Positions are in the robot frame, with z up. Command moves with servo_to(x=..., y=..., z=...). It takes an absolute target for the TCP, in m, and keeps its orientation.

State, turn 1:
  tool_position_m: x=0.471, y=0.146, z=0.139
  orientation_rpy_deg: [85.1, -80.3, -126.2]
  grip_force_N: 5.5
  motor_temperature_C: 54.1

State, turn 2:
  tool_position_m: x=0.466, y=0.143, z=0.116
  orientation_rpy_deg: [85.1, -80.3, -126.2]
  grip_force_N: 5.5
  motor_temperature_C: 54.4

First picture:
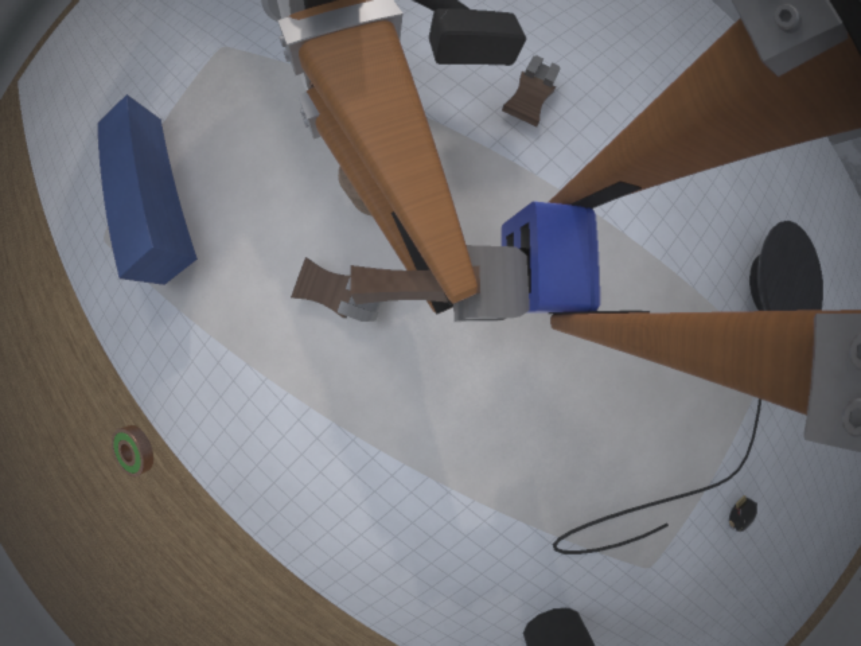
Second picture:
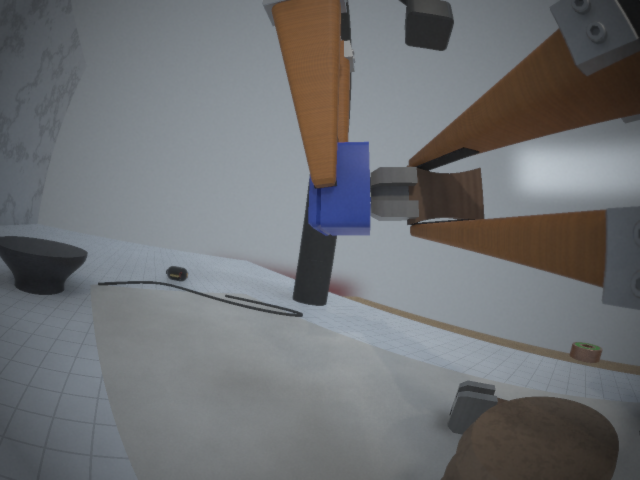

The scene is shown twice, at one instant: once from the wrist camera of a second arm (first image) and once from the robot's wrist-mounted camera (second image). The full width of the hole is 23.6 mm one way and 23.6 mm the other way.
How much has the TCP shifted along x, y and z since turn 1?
x=-0.005, y=-0.003, z=-0.023
